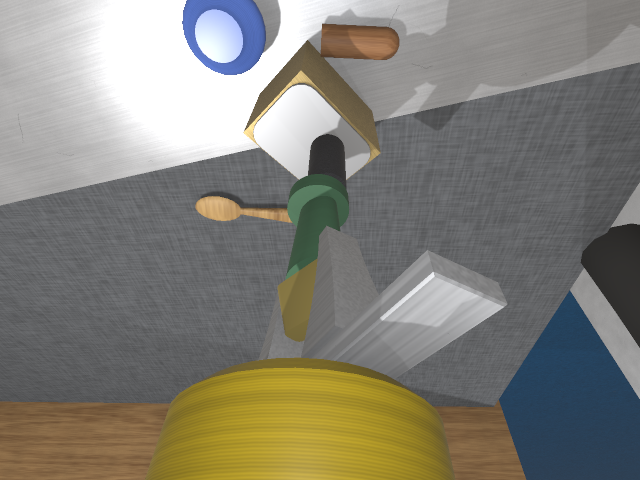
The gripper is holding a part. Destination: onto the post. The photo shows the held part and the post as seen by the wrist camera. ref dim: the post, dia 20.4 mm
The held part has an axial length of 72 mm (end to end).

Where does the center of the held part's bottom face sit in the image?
[318, 199]
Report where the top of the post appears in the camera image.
[326, 190]
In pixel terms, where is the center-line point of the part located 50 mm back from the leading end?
[314, 277]
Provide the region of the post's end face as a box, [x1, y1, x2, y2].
[306, 172, 346, 206]
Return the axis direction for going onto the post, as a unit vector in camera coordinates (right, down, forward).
[0.04, -0.67, 0.74]
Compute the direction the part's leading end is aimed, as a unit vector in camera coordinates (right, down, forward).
[0.04, -0.67, 0.74]
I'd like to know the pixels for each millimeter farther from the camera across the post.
1.6
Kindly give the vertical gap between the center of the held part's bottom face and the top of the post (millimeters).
9.6 mm
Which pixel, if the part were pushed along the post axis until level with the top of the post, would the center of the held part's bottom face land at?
[319, 188]
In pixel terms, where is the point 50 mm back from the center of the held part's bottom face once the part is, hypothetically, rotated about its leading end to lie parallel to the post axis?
[314, 277]
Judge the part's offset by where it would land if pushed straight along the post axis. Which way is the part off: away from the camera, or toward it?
toward
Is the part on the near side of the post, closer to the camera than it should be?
Yes
